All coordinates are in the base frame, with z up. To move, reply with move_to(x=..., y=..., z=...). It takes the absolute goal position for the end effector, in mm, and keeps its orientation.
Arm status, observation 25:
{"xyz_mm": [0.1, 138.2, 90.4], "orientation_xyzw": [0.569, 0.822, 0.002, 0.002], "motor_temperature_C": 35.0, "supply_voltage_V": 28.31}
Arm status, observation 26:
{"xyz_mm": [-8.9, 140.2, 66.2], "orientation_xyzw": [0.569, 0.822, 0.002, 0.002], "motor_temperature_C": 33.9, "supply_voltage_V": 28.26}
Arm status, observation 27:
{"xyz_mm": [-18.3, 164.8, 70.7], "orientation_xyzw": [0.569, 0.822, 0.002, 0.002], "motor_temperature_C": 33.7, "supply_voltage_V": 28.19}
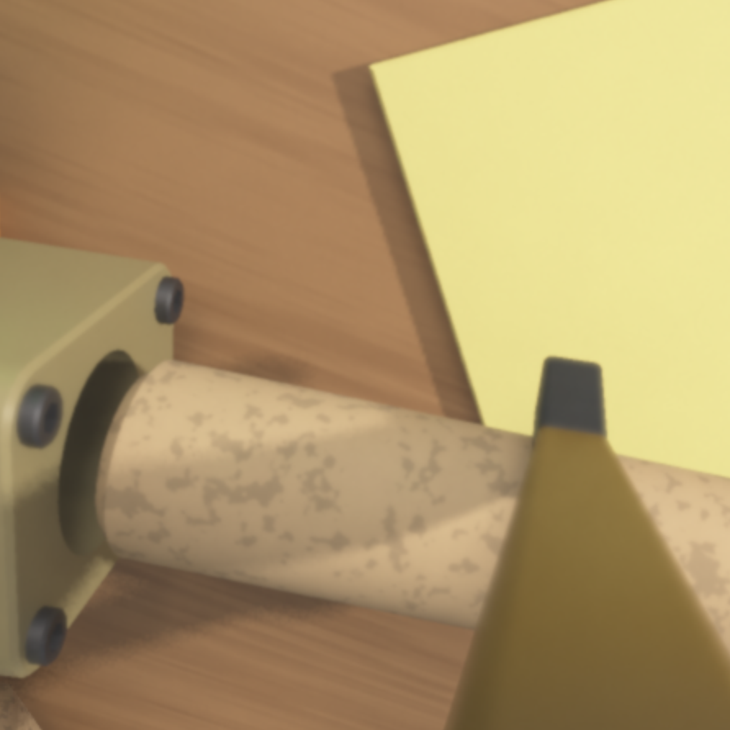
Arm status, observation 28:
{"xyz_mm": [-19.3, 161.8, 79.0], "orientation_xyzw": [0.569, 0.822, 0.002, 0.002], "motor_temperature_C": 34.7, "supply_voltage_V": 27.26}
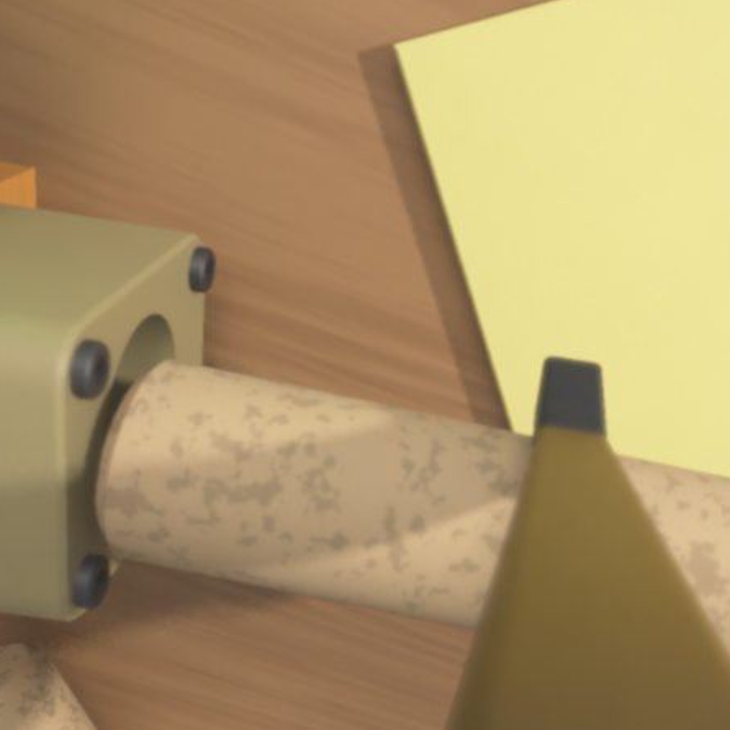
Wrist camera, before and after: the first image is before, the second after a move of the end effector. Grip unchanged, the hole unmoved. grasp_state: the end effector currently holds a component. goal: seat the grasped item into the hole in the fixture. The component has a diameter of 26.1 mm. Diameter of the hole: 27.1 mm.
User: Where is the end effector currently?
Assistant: [-19.3, 161.8, 79.0]
